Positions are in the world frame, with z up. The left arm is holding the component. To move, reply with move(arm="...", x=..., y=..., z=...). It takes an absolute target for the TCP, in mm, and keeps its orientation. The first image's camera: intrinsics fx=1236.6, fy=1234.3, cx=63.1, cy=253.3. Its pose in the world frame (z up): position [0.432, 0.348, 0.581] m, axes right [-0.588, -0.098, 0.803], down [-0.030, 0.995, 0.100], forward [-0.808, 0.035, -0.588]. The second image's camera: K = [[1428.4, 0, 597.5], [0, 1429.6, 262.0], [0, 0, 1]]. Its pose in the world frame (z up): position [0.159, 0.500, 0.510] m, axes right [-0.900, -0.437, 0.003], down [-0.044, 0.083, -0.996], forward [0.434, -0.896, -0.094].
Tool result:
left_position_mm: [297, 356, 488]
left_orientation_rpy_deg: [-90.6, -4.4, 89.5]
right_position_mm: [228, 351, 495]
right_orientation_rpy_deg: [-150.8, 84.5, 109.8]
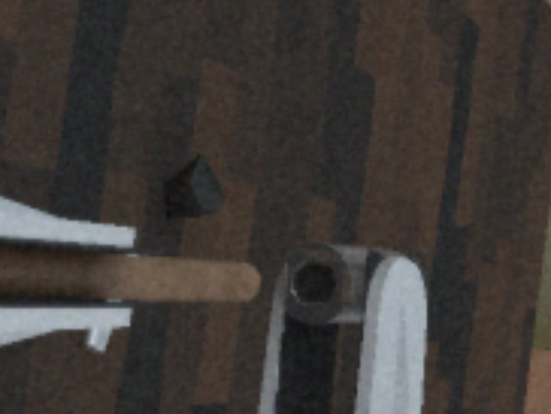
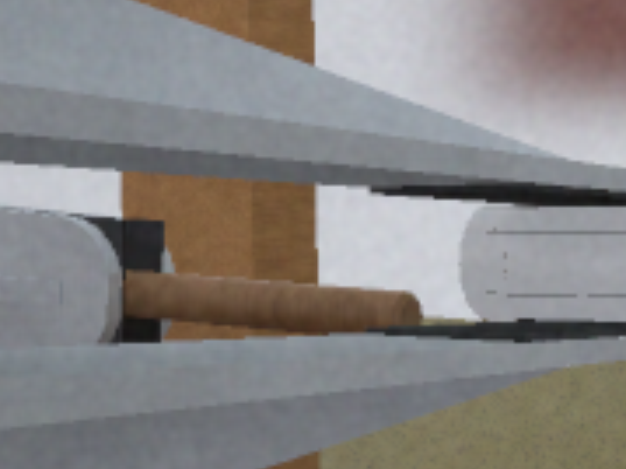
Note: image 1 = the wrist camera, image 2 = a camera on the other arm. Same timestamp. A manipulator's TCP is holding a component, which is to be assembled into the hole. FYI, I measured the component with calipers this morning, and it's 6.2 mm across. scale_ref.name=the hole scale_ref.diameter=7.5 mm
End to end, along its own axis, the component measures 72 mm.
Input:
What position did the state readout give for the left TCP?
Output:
[297, 356, 488]

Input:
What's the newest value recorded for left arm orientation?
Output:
[-90.6, -4.4, 89.5]

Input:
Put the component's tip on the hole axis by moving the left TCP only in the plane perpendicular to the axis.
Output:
move(arm="left", x=297, y=355, z=495)
